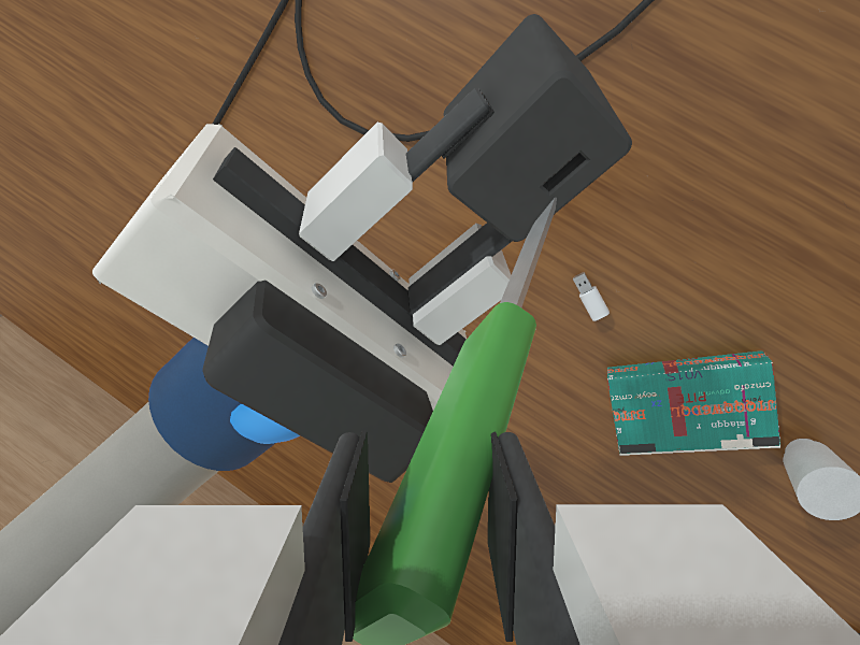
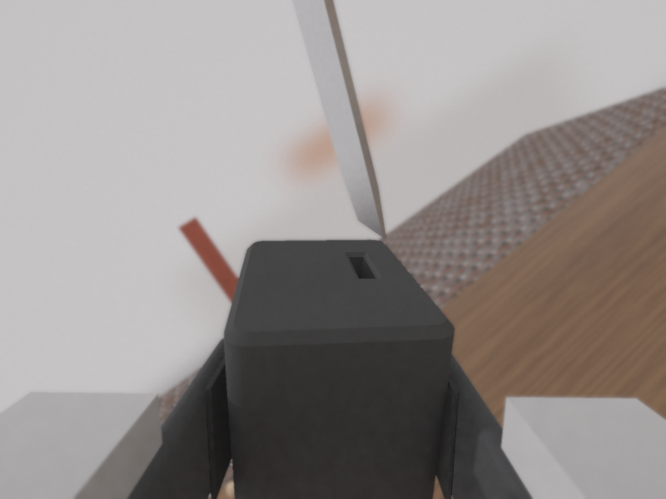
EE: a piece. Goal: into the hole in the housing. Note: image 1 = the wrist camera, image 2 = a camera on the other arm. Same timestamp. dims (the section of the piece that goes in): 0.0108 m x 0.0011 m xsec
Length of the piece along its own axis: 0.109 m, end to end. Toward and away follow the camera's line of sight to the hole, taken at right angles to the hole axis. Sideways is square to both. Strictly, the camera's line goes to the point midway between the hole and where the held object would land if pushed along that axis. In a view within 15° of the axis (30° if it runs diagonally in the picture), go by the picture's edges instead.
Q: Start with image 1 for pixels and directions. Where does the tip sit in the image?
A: [545, 210]
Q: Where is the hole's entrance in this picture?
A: [564, 174]
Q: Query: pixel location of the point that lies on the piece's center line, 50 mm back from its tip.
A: [504, 320]
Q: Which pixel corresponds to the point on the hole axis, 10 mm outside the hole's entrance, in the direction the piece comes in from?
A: [571, 193]
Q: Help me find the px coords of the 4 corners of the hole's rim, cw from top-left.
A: [542, 186], [580, 153], [587, 160], [549, 193]
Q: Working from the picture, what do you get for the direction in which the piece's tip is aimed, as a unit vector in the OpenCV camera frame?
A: [0.33, -0.58, 0.74]
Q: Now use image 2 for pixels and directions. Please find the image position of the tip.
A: [371, 228]
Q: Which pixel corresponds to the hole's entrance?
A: [361, 264]
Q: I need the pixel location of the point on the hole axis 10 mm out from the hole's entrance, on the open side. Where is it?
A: [364, 209]
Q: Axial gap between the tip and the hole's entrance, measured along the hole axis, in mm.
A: 9 mm
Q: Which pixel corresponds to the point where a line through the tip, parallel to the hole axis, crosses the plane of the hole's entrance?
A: [368, 280]
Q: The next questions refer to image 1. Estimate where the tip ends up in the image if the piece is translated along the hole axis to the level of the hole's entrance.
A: [540, 193]
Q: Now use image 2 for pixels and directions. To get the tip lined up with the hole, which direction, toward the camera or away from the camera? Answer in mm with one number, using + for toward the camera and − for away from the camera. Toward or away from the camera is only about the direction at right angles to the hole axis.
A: -8
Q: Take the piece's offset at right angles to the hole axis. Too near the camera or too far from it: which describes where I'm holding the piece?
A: Too near the camera.
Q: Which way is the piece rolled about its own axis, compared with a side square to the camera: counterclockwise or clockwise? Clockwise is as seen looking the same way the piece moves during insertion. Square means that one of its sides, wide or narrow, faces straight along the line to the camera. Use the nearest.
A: counterclockwise
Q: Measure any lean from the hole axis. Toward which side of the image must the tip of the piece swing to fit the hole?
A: Left
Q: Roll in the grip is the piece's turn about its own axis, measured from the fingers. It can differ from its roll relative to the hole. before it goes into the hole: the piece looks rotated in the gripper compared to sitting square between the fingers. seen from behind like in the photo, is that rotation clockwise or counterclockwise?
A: clockwise
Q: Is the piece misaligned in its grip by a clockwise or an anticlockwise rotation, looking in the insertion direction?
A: Clockwise
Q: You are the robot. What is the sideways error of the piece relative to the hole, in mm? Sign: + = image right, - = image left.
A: +1 mm
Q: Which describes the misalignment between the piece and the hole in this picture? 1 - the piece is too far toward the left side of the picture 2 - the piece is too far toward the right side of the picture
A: 2
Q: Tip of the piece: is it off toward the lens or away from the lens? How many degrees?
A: Away from the lens, 12°
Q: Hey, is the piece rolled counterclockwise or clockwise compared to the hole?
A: counterclockwise
